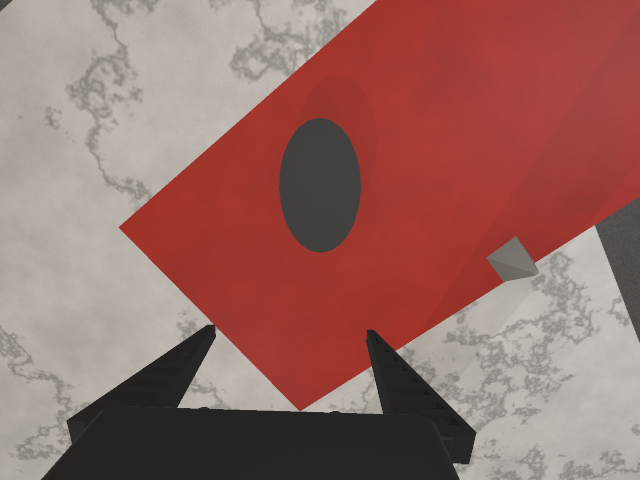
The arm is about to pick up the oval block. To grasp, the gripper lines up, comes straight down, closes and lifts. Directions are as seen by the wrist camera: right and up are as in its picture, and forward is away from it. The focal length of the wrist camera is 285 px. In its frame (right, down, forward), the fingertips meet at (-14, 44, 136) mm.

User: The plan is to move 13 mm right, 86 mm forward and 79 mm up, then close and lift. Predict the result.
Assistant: It's held firmly, and lifts cleanly.

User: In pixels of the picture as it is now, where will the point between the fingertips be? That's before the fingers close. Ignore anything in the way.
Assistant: (319, 195)

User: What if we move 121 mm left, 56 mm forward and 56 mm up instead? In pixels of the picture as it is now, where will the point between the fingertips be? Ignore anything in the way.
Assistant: (119, 222)

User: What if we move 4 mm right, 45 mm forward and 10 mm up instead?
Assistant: (305, 293)

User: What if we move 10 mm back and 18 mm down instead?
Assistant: (289, 382)

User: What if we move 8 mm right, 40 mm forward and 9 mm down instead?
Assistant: (310, 326)

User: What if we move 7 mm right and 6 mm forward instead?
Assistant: (306, 328)

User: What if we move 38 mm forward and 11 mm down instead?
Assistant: (297, 331)

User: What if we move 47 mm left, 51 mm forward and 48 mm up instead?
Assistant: (227, 235)

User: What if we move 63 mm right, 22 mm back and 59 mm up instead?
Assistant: (443, 203)
